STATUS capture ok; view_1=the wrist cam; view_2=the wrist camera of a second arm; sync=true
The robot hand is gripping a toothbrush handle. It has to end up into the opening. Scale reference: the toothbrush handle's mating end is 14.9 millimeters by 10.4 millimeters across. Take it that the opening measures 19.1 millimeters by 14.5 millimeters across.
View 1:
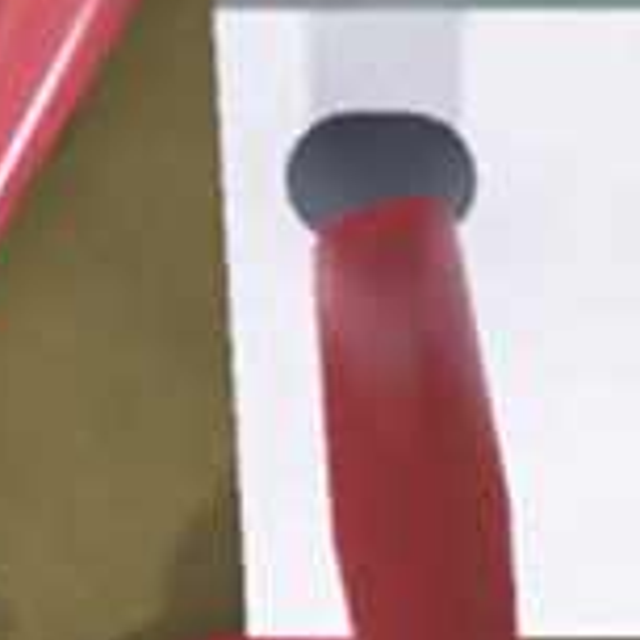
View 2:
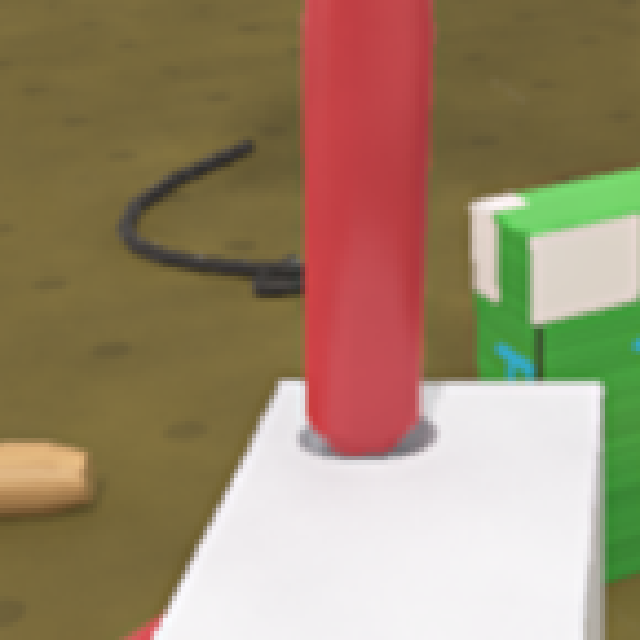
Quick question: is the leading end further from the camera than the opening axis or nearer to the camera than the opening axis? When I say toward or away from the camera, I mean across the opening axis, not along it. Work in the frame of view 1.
Further
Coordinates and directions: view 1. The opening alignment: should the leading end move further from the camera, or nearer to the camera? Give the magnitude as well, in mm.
5.0 mm nearer
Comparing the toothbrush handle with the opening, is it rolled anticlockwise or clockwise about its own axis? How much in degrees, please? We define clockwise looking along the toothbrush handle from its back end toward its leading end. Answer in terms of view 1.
22° anticlockwise
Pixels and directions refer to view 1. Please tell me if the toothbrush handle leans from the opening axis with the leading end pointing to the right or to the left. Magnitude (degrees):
5° left
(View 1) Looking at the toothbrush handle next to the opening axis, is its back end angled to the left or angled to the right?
Right
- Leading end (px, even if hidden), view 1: (383, 232)
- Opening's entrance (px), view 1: (381, 180)
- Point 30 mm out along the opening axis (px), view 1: (369, 317)
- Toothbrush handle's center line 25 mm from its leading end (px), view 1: (399, 354)
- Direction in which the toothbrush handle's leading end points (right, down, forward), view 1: [-0.09, -0.51, 0.85]
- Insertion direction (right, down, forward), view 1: [0.00, -0.49, 0.87]
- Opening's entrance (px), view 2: (368, 435)
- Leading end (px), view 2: (362, 443)
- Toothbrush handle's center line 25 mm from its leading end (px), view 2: (365, 263)
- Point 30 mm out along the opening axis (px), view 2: (350, 218)
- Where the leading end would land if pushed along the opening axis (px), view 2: (363, 451)
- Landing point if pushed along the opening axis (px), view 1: (383, 227)
